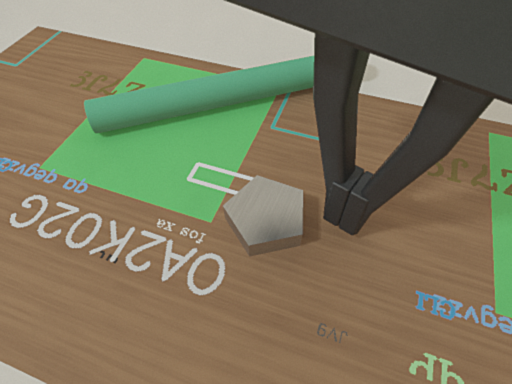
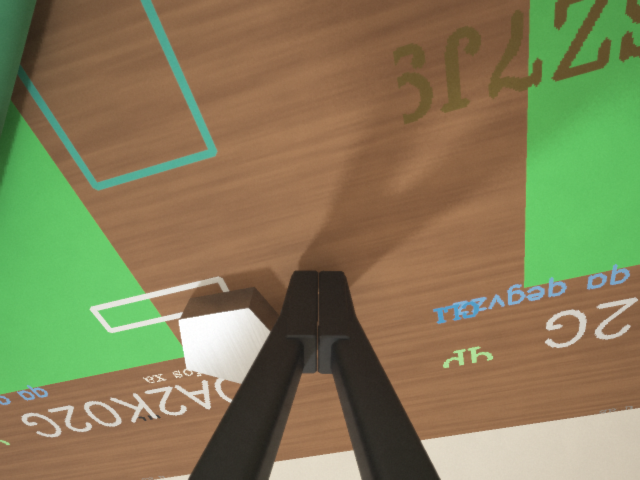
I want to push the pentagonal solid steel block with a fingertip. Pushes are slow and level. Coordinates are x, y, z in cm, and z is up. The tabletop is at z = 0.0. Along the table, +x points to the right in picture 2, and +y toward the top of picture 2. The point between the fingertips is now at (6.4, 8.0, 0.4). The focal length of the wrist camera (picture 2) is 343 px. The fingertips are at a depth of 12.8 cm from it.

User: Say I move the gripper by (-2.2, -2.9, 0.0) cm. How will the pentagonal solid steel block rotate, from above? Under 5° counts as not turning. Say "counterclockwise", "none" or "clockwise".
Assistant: clockwise
